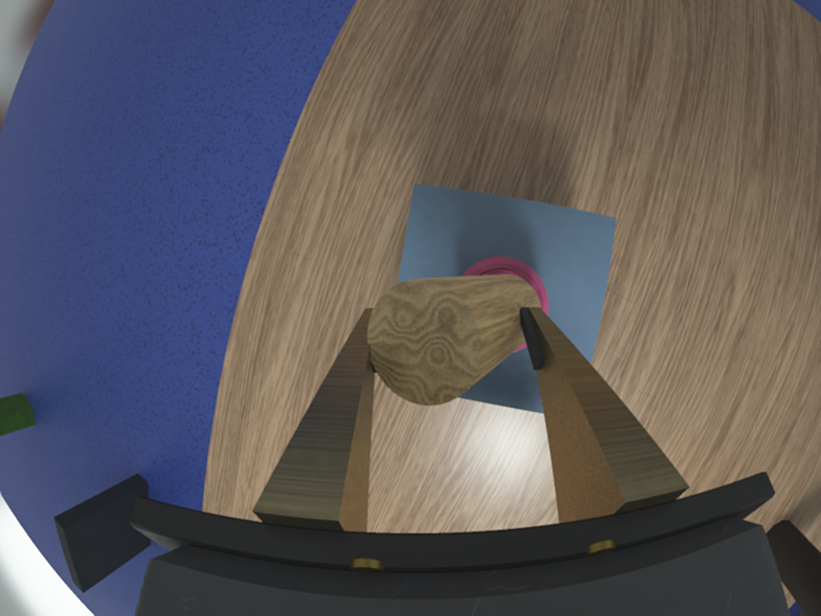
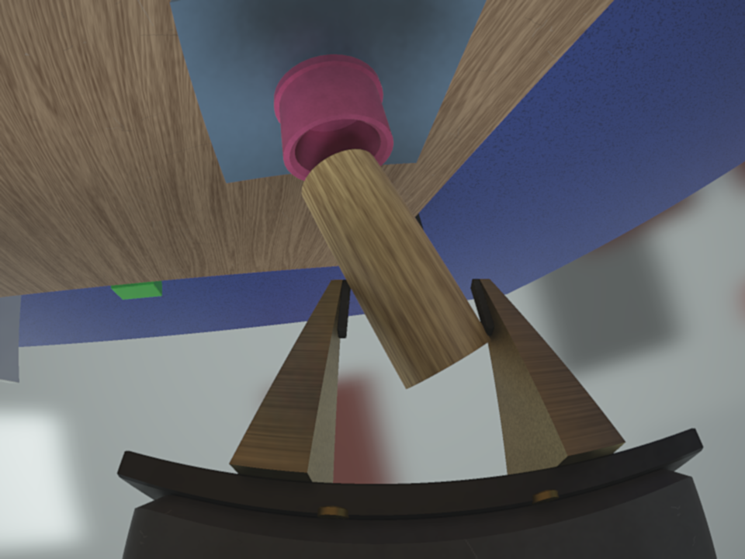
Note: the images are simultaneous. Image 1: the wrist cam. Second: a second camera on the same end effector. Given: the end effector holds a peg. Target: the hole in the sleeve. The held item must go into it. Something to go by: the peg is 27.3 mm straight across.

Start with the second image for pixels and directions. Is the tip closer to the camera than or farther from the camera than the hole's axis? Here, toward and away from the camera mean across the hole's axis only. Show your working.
Tip at [339, 179], hole at [339, 153]
Gap along the axis ≈ 11.7 mm
Pushed straight in, it lands at [334, 152]
Its miss has a component of 1.5 px closer to the camera
Scale that way ≈ 1.71 px/mm
Offset = 1.5 / 1.71 = 0.9 mm
=> closer
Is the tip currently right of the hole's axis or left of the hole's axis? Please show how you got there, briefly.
Tip at [339, 179], hole at [339, 153]
Gap along the axis ≈ 11.7 mm
Pushed straight in, it lands at [334, 152]
Its miss has a component of 4.4 px left
Scale that way ≈ 2.84 px/mm
Offset = 4.4 / 2.84 = 1.5 mm
=> left
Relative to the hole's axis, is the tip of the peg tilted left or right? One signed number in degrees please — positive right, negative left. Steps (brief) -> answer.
Tip at [339, 179]
50 mm back along its center line: [416, 308]
If it were straight, that would be at [368, 326]
The difference has a component of 49.7 px right
At about 3.5 px/mm, that's 49.7 / 3.5 = 14.2 mm
Its tail end leans asin(14.2 / 50) = 16° that way, so its tip points left
=> -16
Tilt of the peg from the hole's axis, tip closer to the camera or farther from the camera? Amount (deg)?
1 deg farther
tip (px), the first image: [505, 310]
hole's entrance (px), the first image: [500, 306]
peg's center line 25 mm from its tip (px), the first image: [484, 318]
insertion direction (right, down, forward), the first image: [0.21, -0.08, 0.97]
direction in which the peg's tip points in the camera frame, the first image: [0.48, -0.10, 0.87]
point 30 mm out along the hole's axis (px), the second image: [354, 227]
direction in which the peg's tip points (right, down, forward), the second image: [-0.47, -0.84, 0.28]
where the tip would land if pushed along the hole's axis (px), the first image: [504, 308]
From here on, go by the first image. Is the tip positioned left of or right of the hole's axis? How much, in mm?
1.6 mm right
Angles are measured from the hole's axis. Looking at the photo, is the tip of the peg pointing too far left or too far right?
It's pointing too far right.
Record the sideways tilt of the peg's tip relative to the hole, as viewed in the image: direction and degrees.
Right, 16°
